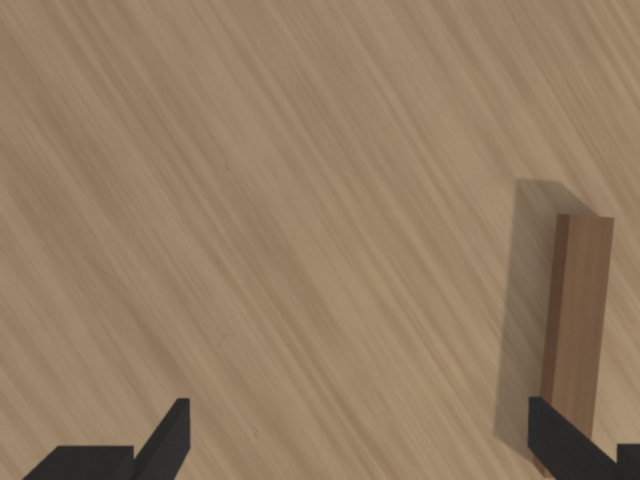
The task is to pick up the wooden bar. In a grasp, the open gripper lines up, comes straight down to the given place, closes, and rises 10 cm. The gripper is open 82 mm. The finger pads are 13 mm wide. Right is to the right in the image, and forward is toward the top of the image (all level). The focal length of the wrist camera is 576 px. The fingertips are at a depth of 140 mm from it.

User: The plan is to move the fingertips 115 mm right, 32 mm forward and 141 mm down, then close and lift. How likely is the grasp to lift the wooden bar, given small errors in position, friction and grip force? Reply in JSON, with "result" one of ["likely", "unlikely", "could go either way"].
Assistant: {"result": "likely"}
